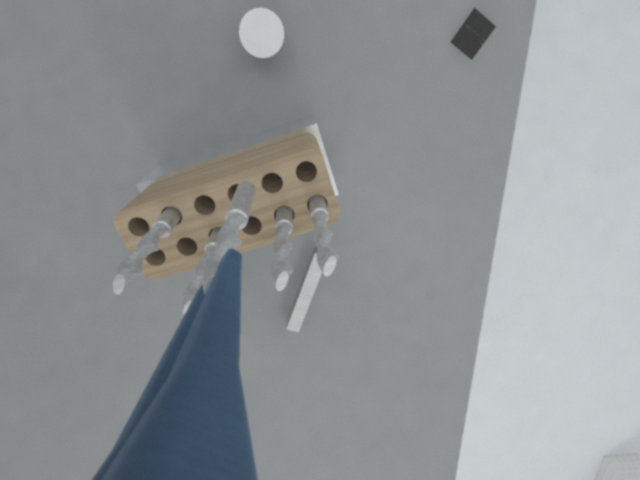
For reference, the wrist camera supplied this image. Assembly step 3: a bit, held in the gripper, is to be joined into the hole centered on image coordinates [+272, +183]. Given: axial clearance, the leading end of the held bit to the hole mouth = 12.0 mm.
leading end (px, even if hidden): (246, 189)
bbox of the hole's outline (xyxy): [261, 172, 282, 193]
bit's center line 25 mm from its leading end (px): (241, 205)
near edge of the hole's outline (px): (274, 172)
